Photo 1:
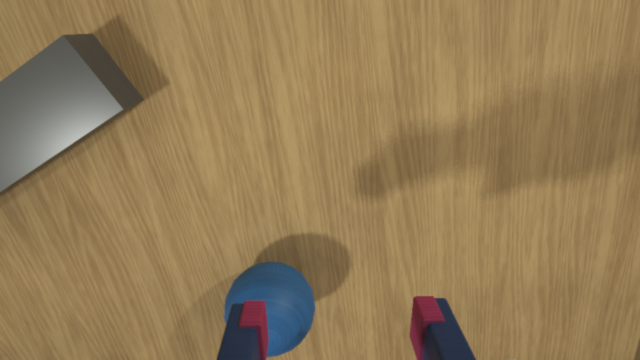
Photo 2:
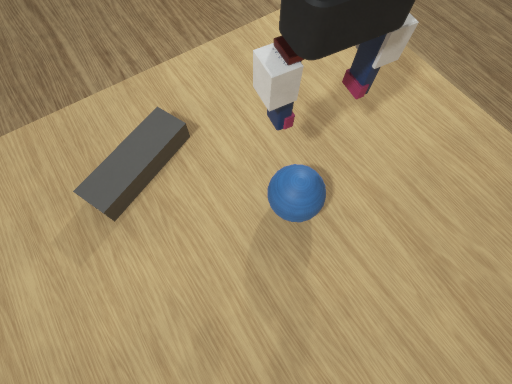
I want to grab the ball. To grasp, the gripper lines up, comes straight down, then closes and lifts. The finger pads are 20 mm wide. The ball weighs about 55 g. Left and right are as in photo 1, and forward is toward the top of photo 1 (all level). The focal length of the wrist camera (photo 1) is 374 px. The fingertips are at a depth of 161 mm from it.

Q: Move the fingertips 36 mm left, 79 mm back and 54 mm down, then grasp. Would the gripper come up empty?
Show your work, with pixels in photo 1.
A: Open fingertips: [226, 357] and [322, 354]
Their height above the table: 35 mm
Way in: clear.
The fingers overlap it by 9 mm from their tips.
They only catch its edge, so the first finger pushes it aside.
Answer: Yes
